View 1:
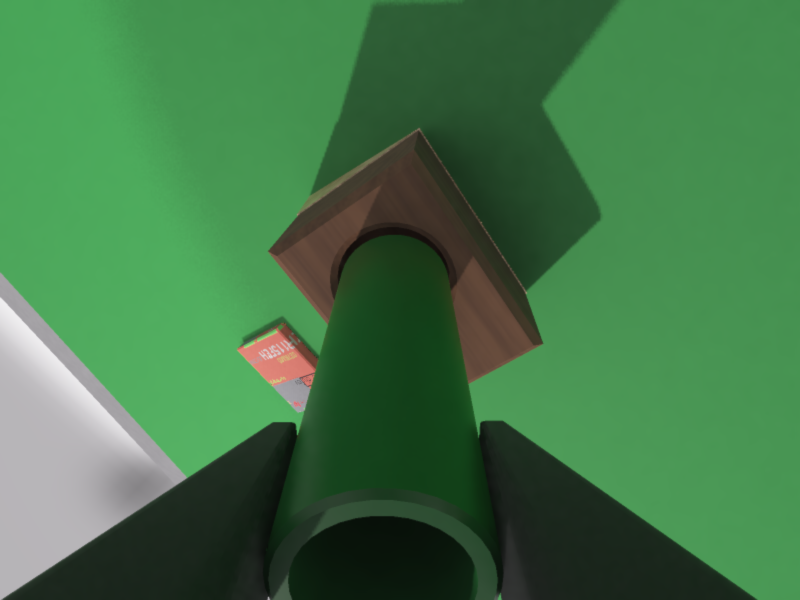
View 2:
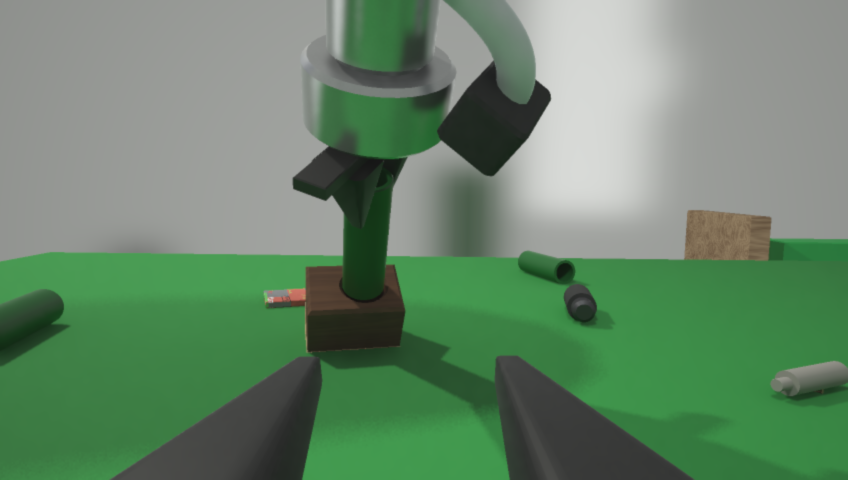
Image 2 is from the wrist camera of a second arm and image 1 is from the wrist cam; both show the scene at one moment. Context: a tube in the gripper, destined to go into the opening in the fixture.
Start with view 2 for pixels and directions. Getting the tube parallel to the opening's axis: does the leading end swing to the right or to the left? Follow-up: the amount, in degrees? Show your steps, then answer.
Leading end at [363, 284]
30 mm back along its center line: [365, 244]
If it were straight, that would be at [367, 243]
The difference has a component of 1.6 px to the left
At about 1.91 px/mm, that's 1.6 / 1.91 = 0.8 mm
Its rear end leans asin(0.8 / 30) = 2° that way, so its leading end points to the right
Answer: Left, 2°
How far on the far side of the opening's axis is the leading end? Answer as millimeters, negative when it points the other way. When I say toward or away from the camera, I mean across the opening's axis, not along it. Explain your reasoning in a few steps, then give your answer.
View 2: leading end at [363, 284], opening at [363, 285]
View 1: leading end at [394, 286], opening at [393, 283]
Let g be the gap along the axis, d the offset away from view 2's camera, and s the offset to the right in view 2
s ≈ -0.4 mm
In view 2 it looks 0.4 mm out along the axis: 0.73 g + 0.69 d = 0.4
In view 1 it looks 0.4 mm across the axis (right is positive): -0.82 d - 0.58 s = 0.4
Solving: g = 0.7 mm, d = -0.2 mm
Answer: -0.2
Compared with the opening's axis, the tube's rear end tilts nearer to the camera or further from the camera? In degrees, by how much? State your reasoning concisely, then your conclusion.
Leading end at [363, 284]
30 mm back along its center line: [365, 244]
If it were straight, that would be at [367, 243]
The difference has a component of 1.8 px nearer to the camera
At about 1.19 px/mm, that's 1.8 / 1.19 = 1.5 mm
Its rear end leans asin(1.5 / 30) = 3° that way, so its leading end points further from the camera
Answer: Nearer, 3°
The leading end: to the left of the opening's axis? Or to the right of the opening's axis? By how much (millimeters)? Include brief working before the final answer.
Leading end at [363, 284], opening at [363, 285]
Gap along the axis ≈ 0.8 mm
Pushed straight in, it lands at [363, 285]
Its miss has a component of 0.7 px to the left
Scale that way ≈ 1.79 px/mm
Offset = 0.7 / 1.79 = 0.4 mm
Answer: Left, 0.4 mm
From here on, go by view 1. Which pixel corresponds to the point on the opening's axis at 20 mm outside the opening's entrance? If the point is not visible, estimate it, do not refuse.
[385, 325]
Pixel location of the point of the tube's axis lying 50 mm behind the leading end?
[389, 433]
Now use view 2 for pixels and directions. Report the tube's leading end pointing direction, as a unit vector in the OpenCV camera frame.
[-0.11, 0.75, 0.65]
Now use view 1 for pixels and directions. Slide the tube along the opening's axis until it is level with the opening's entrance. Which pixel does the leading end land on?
[395, 285]
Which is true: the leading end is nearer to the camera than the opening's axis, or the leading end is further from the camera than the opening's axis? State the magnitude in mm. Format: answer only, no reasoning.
Further, 0.2 mm
